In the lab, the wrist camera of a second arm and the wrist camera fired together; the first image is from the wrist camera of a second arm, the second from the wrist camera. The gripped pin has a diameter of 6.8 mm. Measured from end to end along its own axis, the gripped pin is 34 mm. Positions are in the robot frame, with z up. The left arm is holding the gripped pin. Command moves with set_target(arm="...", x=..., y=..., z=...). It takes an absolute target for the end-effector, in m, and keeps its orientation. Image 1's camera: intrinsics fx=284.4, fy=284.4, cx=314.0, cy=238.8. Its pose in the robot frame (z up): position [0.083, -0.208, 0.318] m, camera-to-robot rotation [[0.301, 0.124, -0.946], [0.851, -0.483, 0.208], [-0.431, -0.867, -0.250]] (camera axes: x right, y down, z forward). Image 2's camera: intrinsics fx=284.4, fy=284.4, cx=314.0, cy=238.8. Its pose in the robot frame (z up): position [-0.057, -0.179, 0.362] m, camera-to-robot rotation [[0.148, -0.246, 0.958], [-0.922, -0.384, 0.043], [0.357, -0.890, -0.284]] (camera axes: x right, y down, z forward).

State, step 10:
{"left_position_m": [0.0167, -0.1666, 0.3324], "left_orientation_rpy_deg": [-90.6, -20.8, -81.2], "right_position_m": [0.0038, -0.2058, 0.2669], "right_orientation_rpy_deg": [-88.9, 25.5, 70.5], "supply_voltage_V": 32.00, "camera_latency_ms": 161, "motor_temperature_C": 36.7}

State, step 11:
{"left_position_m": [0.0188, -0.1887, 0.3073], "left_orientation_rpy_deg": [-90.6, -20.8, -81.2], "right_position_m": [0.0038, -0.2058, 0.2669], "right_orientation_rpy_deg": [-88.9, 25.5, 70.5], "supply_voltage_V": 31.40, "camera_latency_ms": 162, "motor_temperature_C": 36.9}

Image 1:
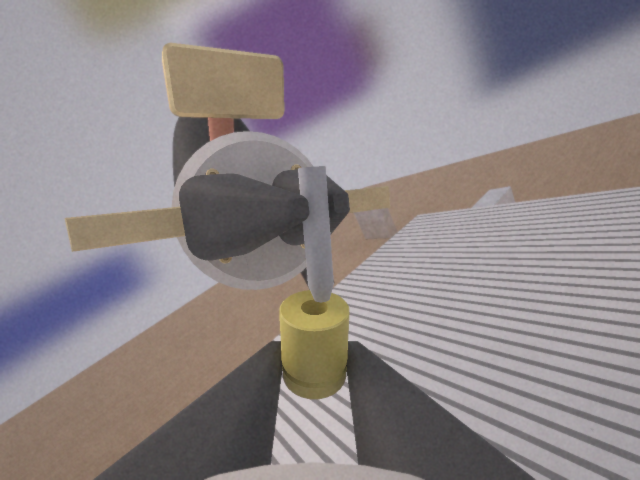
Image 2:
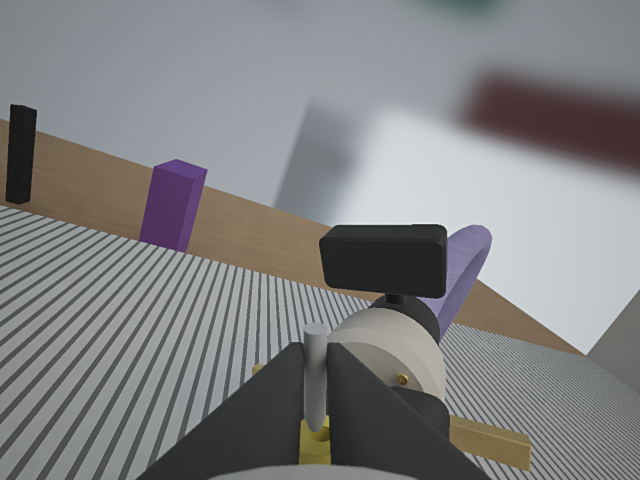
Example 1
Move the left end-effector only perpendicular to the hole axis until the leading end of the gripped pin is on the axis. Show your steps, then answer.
Now at [0.0188, -0.1887, 0.3073]
Move by [0.0001, -0.0020, 0.0008]
x: 0.0188 + 0.0001 = 0.0189
y: -0.1887 - 0.0020 = -0.1907
z: 0.3073 + 0.0008 = 0.3081
=> set_target(arm="left", x=0.0189, y=-0.1907, z=0.3081)
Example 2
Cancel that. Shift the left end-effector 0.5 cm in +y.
set_target(arm="left", x=0.0188, y=-0.1837, z=0.3073)
